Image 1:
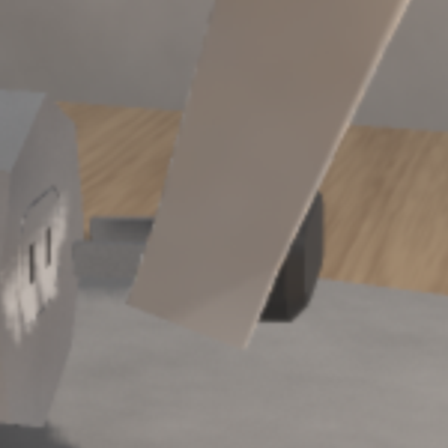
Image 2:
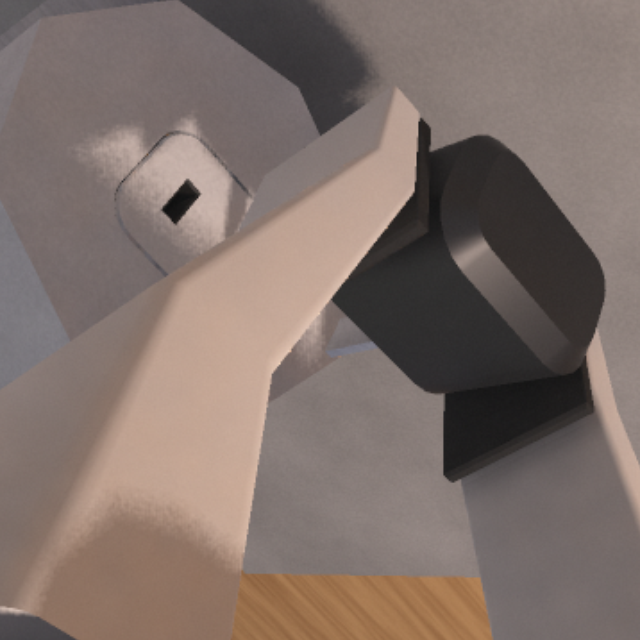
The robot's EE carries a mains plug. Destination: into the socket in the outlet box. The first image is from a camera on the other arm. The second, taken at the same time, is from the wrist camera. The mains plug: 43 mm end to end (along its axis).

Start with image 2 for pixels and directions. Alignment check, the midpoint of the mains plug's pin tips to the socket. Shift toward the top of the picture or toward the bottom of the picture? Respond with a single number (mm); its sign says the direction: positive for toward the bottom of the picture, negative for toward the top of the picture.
-16

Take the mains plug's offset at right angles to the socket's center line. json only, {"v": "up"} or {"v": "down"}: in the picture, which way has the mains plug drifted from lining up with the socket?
{"v": "down"}

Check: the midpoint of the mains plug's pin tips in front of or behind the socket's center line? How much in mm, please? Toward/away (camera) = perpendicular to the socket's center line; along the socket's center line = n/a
0 mm

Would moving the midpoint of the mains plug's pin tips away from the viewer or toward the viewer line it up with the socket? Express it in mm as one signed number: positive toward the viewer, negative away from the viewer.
0

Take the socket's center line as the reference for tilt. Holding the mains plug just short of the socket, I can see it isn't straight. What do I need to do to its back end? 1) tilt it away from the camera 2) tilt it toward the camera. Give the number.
1

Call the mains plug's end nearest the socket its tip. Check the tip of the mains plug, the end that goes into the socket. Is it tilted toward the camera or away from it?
Away from it

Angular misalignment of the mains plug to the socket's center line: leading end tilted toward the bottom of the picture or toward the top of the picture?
Up

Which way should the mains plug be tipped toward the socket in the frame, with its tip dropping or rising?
dropping

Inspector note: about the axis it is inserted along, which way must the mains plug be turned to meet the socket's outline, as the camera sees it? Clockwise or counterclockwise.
clockwise

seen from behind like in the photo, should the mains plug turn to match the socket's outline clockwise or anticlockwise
clockwise
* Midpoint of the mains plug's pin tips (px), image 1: (82, 246)
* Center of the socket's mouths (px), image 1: (40, 255)
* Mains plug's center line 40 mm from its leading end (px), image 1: (298, 248)
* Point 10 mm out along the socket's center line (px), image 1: (89, 259)
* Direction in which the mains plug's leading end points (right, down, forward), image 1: [-0.97, -0.05, 0.25]
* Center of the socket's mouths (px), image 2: (209, 232)
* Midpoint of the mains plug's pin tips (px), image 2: (306, 311)
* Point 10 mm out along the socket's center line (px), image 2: (252, 212)
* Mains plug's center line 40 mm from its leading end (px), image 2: (526, 256)
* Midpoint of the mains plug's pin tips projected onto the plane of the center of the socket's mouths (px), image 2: (254, 331)
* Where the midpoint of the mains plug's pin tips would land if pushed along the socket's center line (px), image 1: (19, 240)
